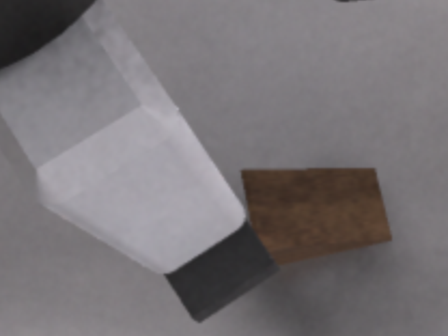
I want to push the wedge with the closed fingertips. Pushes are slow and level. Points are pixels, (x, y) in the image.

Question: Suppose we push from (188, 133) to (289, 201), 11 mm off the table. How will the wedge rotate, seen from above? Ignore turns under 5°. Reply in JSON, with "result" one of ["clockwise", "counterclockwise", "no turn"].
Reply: {"result": "counterclockwise"}
